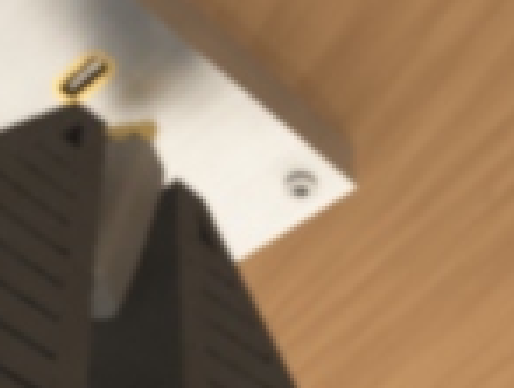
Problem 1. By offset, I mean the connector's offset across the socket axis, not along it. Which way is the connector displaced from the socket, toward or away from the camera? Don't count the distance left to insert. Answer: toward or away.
away
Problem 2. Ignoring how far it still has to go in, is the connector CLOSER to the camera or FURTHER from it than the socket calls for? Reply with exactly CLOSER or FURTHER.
FURTHER
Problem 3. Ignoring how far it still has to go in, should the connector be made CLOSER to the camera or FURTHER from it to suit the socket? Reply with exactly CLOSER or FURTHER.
CLOSER
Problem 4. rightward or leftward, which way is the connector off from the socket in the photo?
rightward
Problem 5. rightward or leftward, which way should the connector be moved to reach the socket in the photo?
leftward
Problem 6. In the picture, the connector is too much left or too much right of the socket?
Too much right
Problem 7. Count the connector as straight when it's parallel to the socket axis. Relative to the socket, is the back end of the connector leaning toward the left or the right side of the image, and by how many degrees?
Toward the left side, 4 degrees
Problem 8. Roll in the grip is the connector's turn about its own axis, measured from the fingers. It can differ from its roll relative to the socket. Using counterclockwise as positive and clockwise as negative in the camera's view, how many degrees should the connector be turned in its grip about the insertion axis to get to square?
+28°
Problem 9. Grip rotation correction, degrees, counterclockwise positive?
+28°
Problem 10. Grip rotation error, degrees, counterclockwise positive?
-28°
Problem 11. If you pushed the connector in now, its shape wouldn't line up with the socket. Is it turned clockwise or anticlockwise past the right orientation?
It's turned clockwise past it.
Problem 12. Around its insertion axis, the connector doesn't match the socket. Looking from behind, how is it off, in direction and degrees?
Clockwise by 28°
